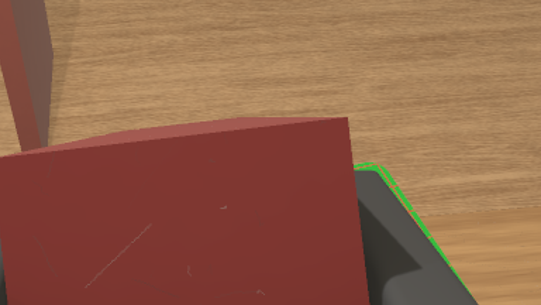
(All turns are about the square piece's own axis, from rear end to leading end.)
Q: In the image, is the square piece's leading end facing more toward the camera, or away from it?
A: Away
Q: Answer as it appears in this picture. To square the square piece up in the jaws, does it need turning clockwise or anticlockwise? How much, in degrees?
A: 7° clockwise
